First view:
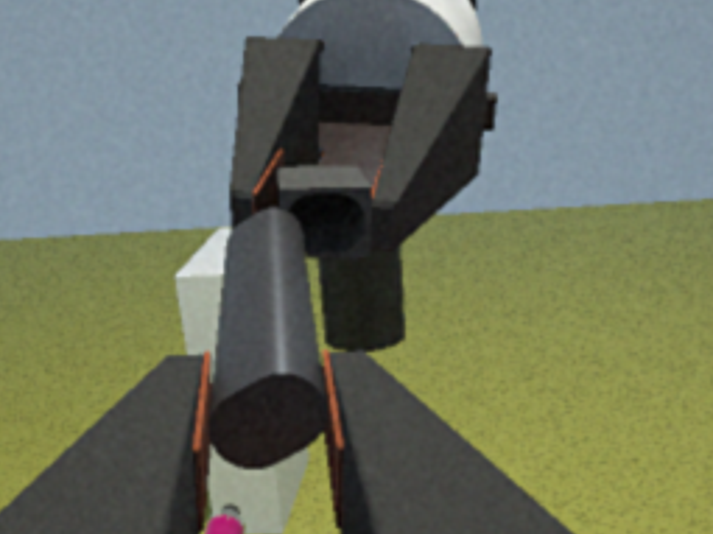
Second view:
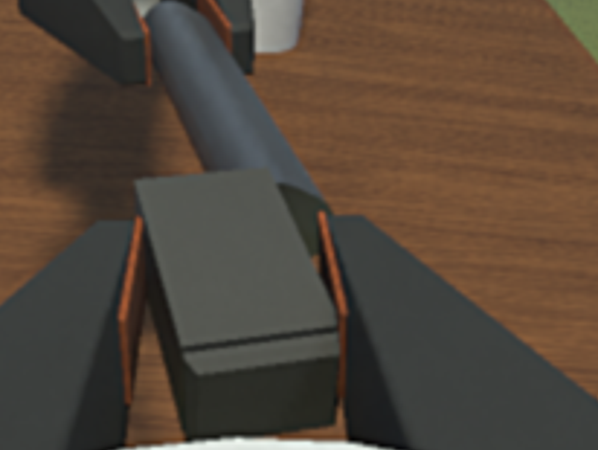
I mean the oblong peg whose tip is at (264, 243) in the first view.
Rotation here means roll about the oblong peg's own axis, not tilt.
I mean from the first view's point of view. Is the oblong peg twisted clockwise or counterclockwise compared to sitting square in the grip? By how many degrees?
31 degrees counterclockwise
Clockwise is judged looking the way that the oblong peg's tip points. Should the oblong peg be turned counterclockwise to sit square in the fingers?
no
